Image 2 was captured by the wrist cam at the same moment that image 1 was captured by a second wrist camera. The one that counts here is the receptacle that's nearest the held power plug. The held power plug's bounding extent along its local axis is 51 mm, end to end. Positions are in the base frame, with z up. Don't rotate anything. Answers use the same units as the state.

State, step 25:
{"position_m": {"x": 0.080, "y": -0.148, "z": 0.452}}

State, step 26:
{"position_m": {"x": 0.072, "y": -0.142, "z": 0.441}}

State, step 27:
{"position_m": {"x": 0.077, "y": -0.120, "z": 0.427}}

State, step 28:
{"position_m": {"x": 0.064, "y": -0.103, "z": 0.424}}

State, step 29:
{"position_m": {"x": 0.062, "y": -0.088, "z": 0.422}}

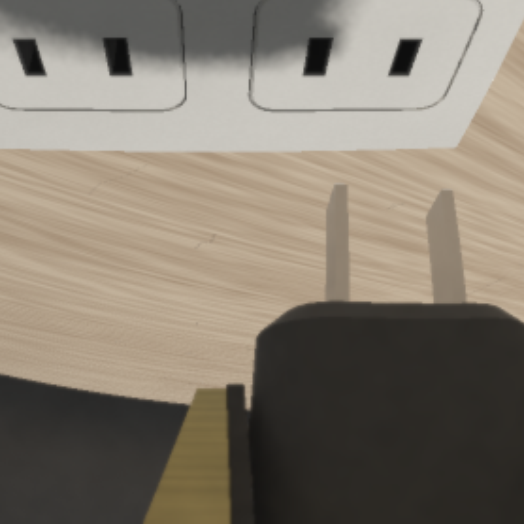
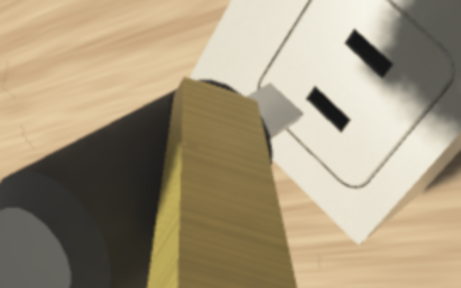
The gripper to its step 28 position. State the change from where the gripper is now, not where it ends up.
{"x": 0.002, "y": -0.015, "z": 0.002}
